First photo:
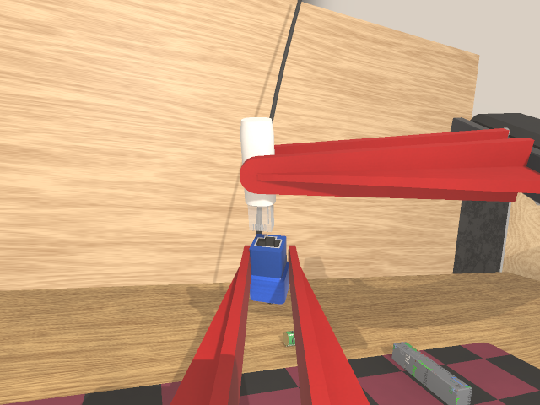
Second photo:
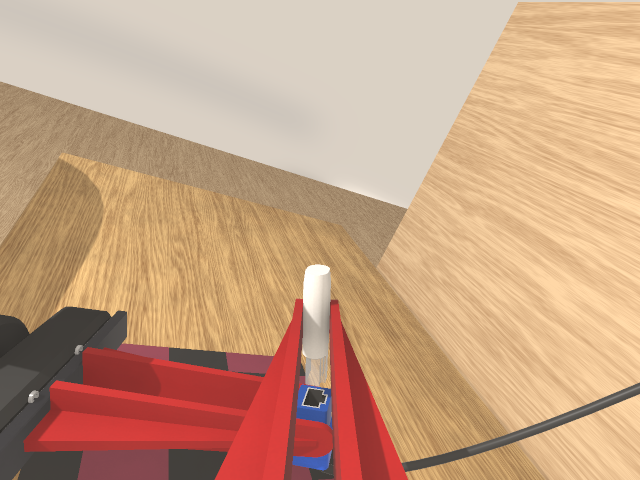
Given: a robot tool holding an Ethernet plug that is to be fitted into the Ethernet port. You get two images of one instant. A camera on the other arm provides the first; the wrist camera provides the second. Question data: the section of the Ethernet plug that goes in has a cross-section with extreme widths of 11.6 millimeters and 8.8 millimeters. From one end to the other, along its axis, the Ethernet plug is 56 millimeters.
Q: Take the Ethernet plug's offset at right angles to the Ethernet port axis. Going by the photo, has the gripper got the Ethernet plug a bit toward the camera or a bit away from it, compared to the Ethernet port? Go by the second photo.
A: A bit away from the camera, 3.0 mm.
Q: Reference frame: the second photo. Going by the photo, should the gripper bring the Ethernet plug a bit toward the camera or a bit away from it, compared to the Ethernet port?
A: A bit toward the camera, 3.0 mm.
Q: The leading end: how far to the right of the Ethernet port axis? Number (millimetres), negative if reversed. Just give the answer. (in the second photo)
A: 0.5
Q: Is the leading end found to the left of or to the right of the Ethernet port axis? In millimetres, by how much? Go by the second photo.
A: right, 0.5 mm
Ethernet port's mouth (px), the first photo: (268, 242)
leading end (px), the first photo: (261, 228)
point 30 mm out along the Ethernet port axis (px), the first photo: (266, 190)
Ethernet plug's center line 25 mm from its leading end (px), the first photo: (259, 183)
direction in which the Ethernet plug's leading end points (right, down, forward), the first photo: [0.03, 0.90, 0.43]
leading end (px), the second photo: (314, 378)
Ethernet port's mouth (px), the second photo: (313, 397)
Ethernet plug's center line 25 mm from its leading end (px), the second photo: (316, 331)
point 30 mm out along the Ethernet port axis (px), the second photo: (314, 342)
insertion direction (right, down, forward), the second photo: [-0.02, 0.96, 0.28]
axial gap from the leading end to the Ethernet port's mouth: 8.5 mm
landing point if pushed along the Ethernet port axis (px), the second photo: (314, 393)
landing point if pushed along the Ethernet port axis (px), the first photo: (262, 242)
